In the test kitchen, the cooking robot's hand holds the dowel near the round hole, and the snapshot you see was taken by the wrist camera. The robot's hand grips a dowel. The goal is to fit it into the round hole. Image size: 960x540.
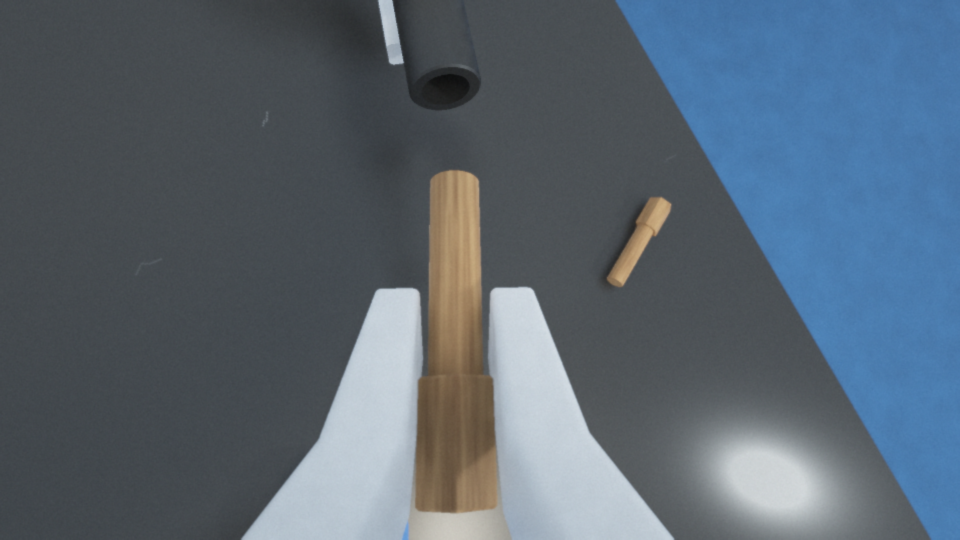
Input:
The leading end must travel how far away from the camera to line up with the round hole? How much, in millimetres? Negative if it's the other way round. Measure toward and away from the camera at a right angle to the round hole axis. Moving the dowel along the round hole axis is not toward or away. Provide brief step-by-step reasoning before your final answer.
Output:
Leading end at x=454, y=183, round hole at x=445, y=90
Gap along the axis ≈ 22.3 mm
Pushed straight in, it lands at x=434, y=79
Its miss has a component of 13.0 px nearer to the camera
Scale that way ≈ 3.08 px/mm
Offset = 13.0 / 3.08 = 4.2 mm
Answer: 4.2

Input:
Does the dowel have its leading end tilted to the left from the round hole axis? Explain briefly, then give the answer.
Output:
Leading end at x=454, y=183
50 mm back along its center line: x=456, y=477
If it were straight, that would be at x=510, y=466
The difference has a component of 52.6 px to the left
At about 6.44 px/mm, that's 52.6 / 6.44 = 8.2 mm
Its rear end leans asin(8.2 / 50) = 9° that way, so its leading end points to the right
Answer: no

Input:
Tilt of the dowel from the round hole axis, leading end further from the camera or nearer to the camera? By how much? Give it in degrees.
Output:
7° further

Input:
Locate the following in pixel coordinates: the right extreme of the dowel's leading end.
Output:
x=478, y=182

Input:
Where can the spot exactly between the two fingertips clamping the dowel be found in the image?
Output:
x=455, y=327

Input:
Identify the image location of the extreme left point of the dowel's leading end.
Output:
x=430, y=184

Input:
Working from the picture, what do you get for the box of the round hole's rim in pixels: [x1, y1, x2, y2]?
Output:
[421, 74, 469, 104]

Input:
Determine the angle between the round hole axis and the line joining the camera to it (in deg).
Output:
56

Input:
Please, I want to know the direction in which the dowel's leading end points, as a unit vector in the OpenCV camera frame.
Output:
[-0.02, -0.94, 0.33]

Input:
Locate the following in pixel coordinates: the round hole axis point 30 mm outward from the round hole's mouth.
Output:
x=473, y=227
